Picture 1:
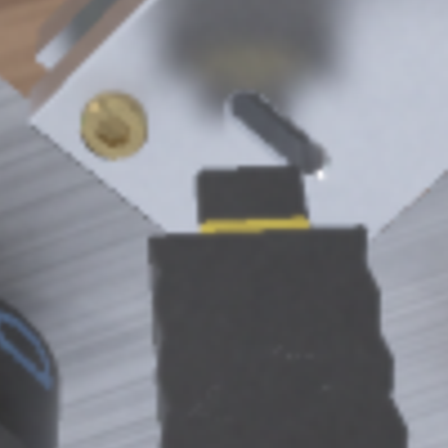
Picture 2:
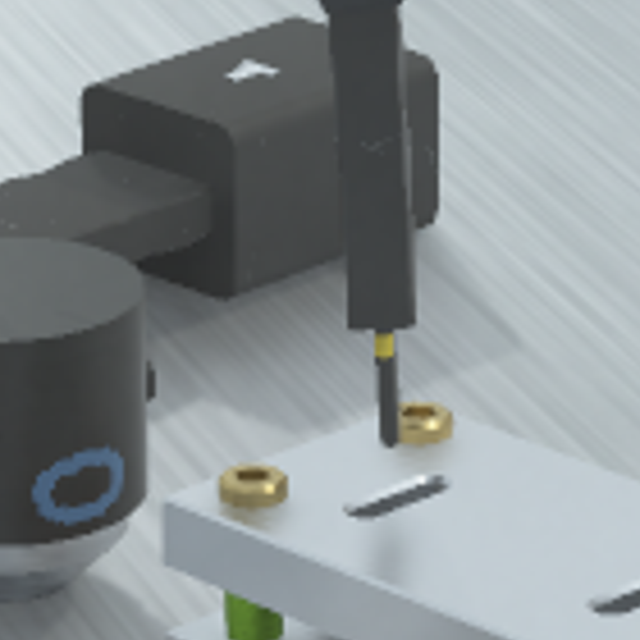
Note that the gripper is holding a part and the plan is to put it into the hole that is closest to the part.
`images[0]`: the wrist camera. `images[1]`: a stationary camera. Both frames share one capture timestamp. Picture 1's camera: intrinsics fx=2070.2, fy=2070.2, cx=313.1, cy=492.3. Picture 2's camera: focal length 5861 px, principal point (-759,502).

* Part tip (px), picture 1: (248,173)
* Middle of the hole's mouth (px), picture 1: (278,136)
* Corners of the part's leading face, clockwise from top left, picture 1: (197,168), (298,164), (298,178), (198,183)
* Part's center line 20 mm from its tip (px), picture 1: (265,307)
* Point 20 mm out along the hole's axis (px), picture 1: (286,252)
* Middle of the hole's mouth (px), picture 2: (397,496)
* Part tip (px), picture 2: (390,424)
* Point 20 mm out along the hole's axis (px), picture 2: (398,279)
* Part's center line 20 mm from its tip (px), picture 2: (377,211)
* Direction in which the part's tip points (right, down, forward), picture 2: [0.14, 0.90, 0.42]
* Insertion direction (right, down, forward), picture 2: [0.08, 0.92, 0.39]
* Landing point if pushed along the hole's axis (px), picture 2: (390,483)
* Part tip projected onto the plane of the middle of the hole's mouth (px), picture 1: (246,143)
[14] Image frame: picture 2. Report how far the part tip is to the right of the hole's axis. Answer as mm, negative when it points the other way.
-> -0.6
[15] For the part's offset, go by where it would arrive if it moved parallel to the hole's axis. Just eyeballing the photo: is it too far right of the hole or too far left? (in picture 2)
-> It's too far left.
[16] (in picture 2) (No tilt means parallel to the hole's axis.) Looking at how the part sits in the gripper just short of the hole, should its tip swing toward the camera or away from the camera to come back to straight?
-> Its tip should swing 3° toward the camera.
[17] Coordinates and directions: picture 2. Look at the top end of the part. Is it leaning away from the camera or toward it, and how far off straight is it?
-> Toward the camera, 3 degrees
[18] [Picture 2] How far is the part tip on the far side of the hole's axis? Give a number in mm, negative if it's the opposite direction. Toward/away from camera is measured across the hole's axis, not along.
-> +2.8
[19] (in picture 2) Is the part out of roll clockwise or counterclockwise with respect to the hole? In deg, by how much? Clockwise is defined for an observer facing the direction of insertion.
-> Counterclockwise, 45°
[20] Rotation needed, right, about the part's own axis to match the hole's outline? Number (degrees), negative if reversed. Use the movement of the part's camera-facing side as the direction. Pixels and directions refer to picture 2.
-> -45
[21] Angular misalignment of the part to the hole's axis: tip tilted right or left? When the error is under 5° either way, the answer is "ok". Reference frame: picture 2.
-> ok
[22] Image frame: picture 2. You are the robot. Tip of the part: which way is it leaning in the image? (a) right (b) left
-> a
